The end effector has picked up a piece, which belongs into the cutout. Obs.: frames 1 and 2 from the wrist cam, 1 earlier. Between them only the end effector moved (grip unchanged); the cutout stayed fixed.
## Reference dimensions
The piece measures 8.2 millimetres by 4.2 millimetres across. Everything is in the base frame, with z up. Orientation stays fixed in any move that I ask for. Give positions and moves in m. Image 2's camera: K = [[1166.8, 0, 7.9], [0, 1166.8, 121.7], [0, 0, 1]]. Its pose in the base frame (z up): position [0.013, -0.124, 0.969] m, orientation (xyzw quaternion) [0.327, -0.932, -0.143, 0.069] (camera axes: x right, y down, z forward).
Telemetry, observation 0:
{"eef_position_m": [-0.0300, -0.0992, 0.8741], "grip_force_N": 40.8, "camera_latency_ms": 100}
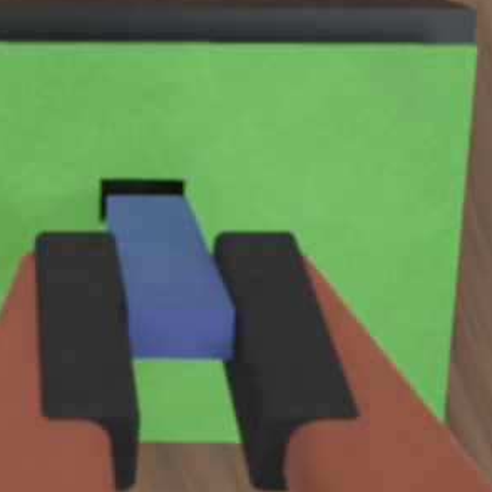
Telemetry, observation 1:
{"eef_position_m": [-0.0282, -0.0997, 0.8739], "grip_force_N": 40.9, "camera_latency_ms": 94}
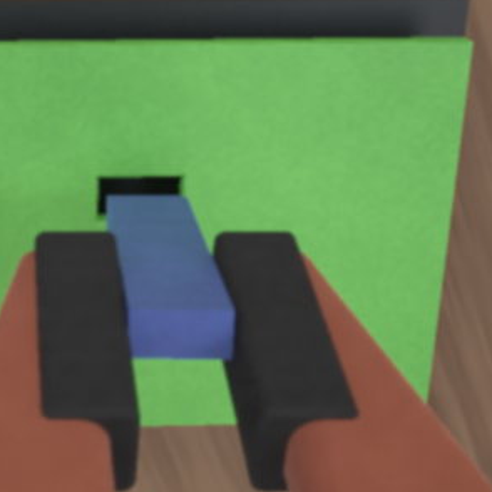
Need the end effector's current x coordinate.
-0.0282 m

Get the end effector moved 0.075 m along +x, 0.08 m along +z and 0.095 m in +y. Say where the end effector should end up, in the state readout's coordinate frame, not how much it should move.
[0.0468, -0.0047, 0.9539]

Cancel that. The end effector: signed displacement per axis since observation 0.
[0.0018, -0.0005, -0.0002]
